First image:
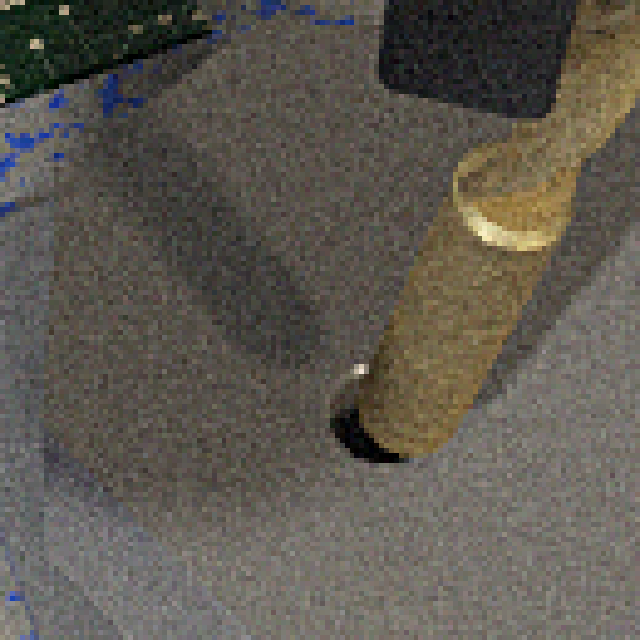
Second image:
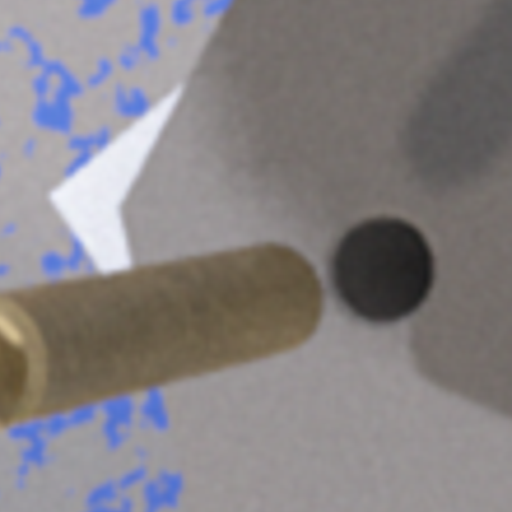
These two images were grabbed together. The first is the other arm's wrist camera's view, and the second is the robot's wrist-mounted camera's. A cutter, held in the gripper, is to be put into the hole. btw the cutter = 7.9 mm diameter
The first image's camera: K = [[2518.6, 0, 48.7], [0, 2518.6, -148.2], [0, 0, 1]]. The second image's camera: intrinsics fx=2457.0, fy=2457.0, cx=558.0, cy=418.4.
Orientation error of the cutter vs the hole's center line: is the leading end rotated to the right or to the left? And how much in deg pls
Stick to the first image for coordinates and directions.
6° left

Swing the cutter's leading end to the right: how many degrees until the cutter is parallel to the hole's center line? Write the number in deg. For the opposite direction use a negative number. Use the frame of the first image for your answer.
6

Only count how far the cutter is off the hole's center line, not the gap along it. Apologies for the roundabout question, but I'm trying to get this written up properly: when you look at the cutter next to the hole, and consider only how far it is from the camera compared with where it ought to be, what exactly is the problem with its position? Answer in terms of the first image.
It's too close to the camera

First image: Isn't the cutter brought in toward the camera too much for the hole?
Yes

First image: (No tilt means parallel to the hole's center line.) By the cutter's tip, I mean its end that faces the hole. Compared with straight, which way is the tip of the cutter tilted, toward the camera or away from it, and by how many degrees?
Away from the camera, 6°

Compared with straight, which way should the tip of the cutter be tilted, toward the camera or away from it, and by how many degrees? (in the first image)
Toward the camera, 6°

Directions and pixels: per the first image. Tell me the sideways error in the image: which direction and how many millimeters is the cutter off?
Right, 2 mm

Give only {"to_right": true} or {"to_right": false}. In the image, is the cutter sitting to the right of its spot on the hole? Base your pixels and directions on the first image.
{"to_right": true}
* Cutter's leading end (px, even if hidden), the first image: (406, 410)
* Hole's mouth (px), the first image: (380, 414)
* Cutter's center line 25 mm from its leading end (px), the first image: (474, 272)
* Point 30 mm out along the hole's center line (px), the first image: (415, 205)
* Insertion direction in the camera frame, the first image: [0.01, 0.67, 0.75]
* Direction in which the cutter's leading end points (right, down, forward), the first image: [-0.07, 0.56, 0.83]
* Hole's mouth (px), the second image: (381, 268)
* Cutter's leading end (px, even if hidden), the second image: (278, 297)
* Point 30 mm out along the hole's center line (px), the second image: (228, 255)
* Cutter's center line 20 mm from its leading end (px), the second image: (137, 329)
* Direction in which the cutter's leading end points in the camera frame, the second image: [0.34, -0.15, 0.93]
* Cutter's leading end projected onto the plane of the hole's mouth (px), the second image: (324, 299)
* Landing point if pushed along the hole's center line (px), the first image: (395, 470)

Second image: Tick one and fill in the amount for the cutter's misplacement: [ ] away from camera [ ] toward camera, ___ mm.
Away from camera, 4 mm

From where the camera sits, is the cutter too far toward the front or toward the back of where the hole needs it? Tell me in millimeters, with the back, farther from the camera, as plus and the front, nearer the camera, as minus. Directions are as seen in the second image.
+4 mm

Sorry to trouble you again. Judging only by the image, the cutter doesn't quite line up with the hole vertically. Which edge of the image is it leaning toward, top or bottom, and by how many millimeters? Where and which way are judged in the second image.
Bottom, 3 mm

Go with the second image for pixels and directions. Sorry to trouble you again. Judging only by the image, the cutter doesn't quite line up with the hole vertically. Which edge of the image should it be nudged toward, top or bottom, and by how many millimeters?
Top, 3 mm

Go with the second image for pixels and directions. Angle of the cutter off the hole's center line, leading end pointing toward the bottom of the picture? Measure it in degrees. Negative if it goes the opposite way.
-7

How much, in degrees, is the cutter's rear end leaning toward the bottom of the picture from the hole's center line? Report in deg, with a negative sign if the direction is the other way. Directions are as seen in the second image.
7
